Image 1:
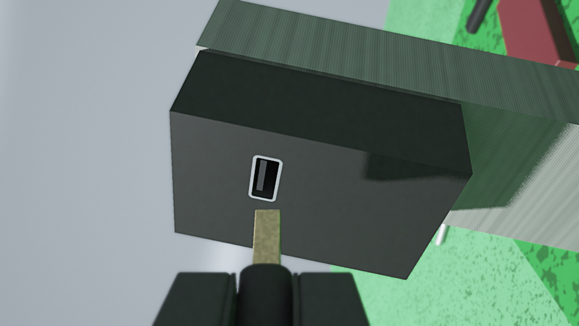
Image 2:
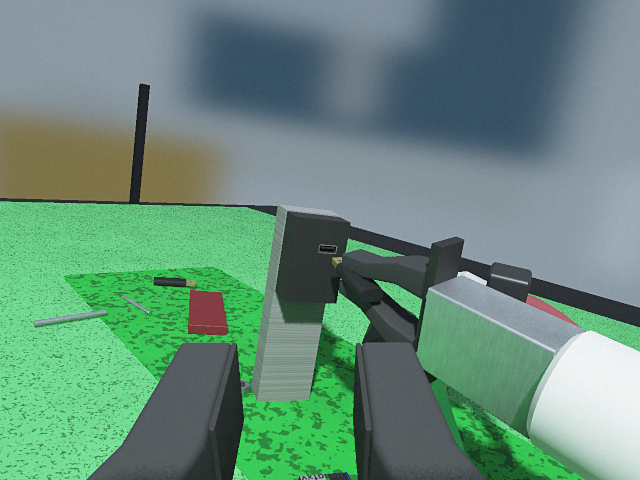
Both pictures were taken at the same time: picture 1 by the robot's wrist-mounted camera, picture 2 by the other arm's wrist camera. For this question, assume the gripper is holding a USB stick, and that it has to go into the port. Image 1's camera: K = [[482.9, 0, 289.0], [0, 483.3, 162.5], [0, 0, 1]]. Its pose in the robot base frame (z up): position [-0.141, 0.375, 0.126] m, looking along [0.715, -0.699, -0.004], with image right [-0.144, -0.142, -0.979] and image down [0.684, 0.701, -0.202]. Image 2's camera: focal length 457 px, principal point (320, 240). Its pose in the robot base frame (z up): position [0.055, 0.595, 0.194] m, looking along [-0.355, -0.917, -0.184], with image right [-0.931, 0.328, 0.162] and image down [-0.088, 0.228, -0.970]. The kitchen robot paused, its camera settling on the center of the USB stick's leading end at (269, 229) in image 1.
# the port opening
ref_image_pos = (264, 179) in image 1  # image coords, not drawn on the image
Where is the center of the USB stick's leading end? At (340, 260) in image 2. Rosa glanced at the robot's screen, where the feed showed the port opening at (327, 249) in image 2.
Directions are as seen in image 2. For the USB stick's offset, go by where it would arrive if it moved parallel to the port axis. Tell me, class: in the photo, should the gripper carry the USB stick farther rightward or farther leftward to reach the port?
It should carry it farther leftward.
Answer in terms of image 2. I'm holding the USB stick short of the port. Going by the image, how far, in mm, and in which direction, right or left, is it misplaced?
3 mm, right
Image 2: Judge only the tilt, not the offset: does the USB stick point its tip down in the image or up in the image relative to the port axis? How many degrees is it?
Up, 8°
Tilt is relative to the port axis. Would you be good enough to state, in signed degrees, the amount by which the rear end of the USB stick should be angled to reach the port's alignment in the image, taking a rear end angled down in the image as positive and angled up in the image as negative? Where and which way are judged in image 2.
-8°
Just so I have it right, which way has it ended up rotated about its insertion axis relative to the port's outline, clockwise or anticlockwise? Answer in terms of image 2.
Anticlockwise
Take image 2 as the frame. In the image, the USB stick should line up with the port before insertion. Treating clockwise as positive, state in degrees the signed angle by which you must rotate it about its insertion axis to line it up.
+8°
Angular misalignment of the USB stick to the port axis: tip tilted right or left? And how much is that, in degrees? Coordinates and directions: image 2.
0°
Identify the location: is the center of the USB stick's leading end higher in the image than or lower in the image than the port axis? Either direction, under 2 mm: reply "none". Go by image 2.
Lower
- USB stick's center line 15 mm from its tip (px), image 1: (266, 303)
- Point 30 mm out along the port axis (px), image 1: (233, 307)
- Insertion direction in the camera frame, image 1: [0.14, -0.70, 0.70]
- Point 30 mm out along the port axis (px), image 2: (343, 260)
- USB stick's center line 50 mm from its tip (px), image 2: (371, 295)
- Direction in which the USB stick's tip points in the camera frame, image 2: [-0.32, -0.36, 0.88]
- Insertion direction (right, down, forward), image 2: [-0.33, -0.23, 0.92]
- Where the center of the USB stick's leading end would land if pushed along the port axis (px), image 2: (332, 254)
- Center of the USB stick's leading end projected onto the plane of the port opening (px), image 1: (281, 170)
